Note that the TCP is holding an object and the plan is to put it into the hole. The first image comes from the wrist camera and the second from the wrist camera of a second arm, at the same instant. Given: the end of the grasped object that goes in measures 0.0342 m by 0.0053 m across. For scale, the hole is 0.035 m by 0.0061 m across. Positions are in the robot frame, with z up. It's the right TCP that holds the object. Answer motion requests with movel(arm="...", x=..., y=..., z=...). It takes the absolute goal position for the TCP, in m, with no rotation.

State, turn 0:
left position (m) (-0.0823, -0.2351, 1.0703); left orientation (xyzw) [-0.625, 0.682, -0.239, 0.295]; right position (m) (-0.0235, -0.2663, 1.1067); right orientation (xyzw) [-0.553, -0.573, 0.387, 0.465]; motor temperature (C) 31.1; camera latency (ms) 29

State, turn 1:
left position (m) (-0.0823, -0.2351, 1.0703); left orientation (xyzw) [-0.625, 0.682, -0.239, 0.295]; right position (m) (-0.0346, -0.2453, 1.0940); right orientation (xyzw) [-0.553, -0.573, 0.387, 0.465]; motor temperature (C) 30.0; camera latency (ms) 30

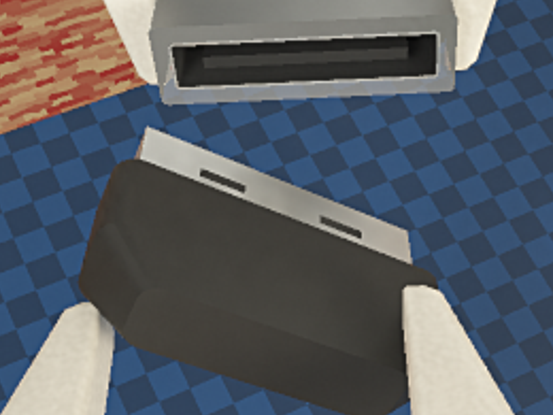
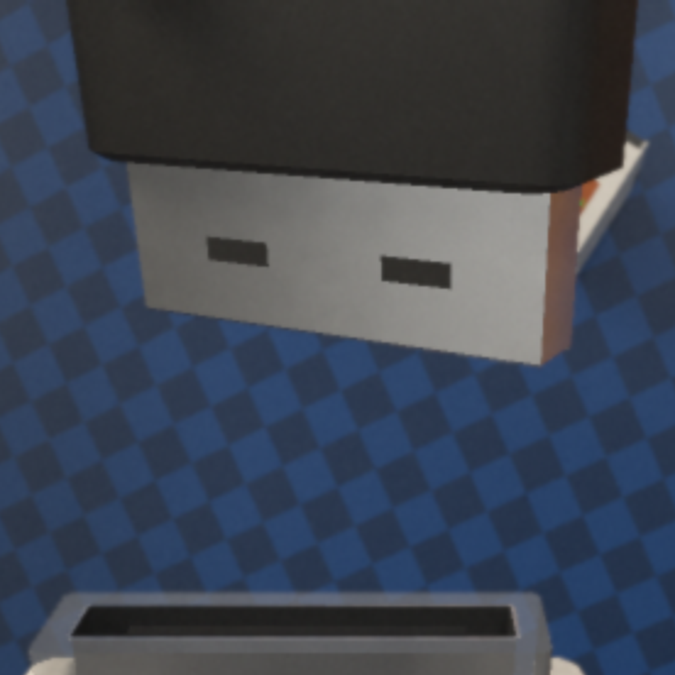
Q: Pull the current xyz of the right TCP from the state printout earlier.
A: (-0.0346, -0.2453, 1.0940)

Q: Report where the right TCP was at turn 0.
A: (-0.0235, -0.2663, 1.1067)
